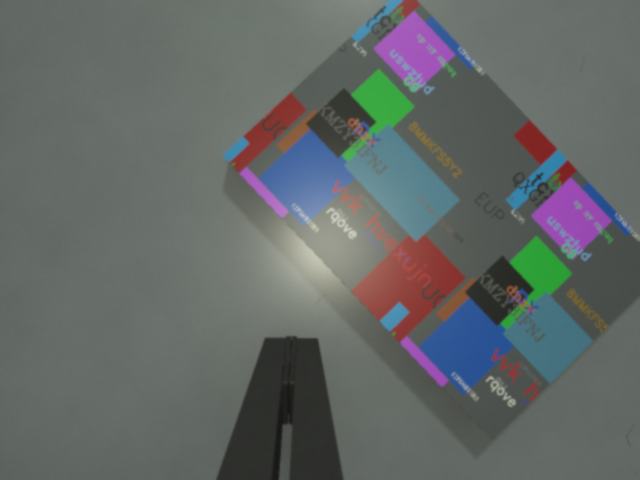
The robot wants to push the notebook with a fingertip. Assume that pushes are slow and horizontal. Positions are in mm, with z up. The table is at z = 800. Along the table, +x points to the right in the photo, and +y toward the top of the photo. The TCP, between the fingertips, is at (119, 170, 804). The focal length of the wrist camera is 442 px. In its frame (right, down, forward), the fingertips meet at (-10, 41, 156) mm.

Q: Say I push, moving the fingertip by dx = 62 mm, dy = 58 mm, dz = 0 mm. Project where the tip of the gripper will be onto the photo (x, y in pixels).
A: (463, 192)

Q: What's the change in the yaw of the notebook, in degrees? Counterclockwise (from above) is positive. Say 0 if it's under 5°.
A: 0

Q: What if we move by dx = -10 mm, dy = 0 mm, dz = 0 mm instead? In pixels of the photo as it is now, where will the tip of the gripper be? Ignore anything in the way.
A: (262, 355)
